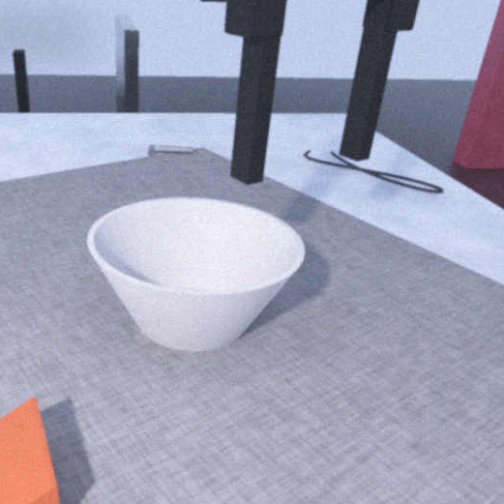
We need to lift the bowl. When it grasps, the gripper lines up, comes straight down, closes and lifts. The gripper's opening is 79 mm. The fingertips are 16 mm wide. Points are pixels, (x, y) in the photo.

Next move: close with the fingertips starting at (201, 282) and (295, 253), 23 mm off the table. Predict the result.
It swings in the fingers, since they grip too far from its center of mass.
